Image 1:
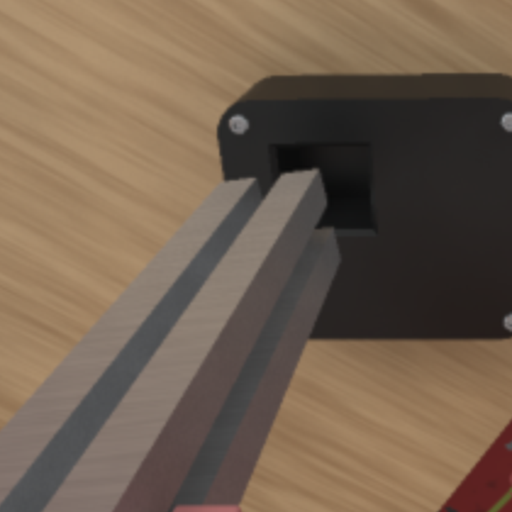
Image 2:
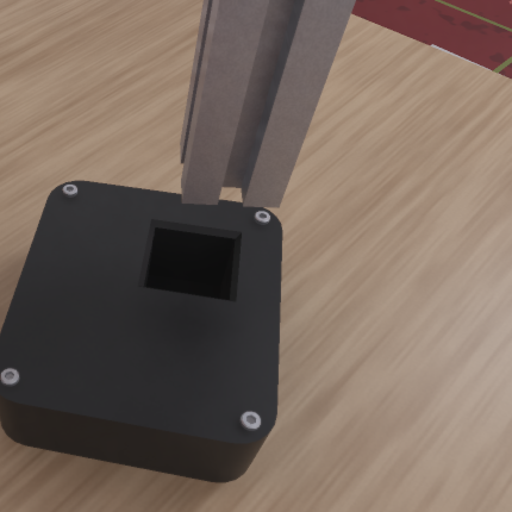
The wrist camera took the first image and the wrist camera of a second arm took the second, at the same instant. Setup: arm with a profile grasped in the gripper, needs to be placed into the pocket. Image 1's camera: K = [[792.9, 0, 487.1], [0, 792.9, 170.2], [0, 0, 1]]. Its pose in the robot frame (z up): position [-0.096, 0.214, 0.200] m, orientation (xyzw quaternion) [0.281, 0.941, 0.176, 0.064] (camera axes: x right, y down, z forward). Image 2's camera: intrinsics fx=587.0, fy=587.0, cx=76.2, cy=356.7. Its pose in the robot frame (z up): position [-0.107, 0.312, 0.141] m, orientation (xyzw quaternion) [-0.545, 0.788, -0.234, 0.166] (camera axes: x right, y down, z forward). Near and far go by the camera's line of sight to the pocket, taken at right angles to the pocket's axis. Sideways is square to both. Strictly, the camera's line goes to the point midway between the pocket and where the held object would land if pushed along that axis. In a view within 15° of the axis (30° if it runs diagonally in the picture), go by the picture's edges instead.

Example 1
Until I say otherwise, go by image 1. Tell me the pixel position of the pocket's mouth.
(324, 191)
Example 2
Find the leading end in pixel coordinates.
(281, 221)
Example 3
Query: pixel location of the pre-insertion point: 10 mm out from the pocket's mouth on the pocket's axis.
(314, 209)
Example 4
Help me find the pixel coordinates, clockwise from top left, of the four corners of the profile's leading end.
(220, 182), (319, 169), (340, 259), (246, 271)
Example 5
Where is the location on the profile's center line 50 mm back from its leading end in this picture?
(188, 372)
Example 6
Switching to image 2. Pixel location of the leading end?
(227, 173)
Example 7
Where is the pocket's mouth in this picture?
(191, 258)
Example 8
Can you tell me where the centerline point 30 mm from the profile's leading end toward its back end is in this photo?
(263, 33)
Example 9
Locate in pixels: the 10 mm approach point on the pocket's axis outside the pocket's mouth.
(198, 228)
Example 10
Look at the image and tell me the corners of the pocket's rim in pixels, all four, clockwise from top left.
(155, 223), (236, 235), (230, 296), (144, 283)
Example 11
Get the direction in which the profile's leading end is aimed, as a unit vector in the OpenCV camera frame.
[0.01, 0.55, 0.83]
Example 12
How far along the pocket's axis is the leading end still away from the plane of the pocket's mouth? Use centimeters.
2.41 cm
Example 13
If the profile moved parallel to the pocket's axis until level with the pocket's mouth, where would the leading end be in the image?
(207, 251)
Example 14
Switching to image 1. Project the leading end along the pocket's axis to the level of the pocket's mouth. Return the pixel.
(309, 176)
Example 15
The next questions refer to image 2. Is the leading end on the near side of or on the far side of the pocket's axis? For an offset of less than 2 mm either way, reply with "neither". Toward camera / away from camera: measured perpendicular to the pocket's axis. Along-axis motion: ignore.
Far side
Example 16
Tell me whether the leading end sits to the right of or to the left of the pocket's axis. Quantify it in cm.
Right, 0.34 cm
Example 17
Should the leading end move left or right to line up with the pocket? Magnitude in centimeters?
Left, 0.34 cm
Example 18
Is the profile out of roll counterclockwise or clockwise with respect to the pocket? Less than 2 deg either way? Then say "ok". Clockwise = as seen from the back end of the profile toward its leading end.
Counterclockwise
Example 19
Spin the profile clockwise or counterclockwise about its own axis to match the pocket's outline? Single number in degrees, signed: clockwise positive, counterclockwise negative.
8
